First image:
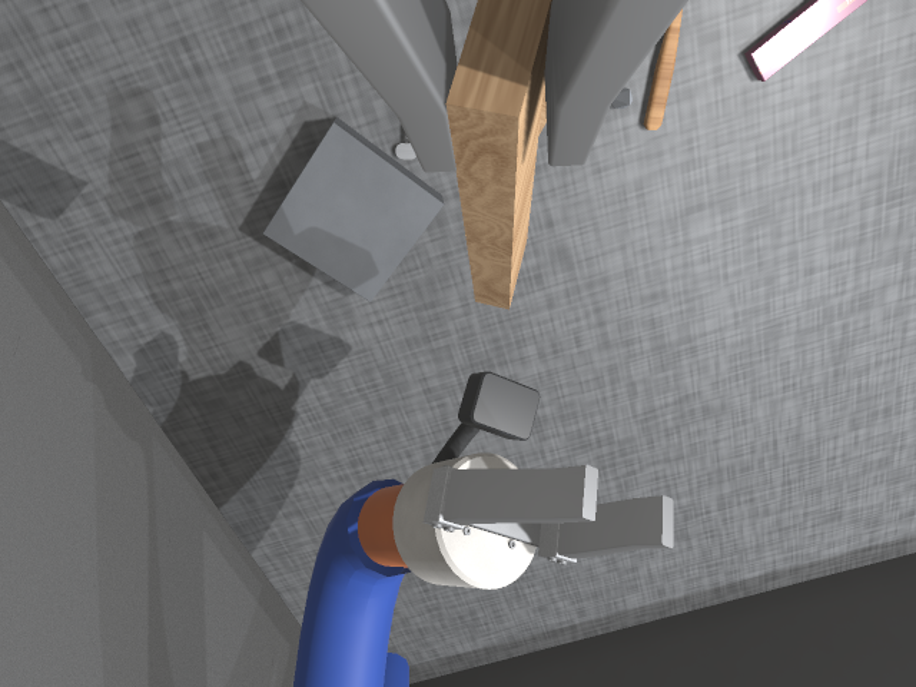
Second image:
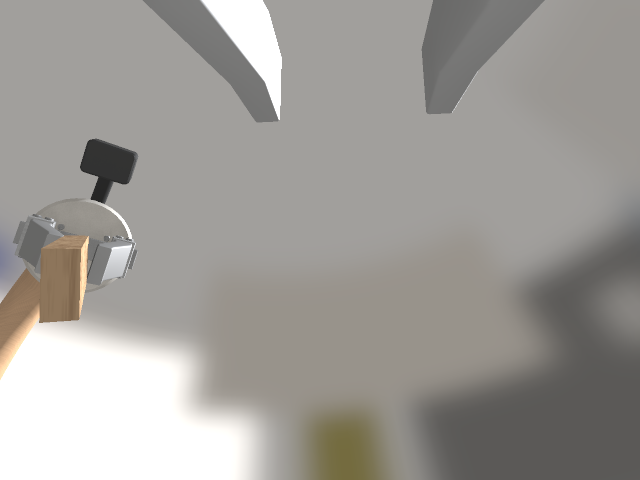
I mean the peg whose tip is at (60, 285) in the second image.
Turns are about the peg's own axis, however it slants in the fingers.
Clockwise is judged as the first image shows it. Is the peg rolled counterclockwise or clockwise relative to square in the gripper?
clockwise
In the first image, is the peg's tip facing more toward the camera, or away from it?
away
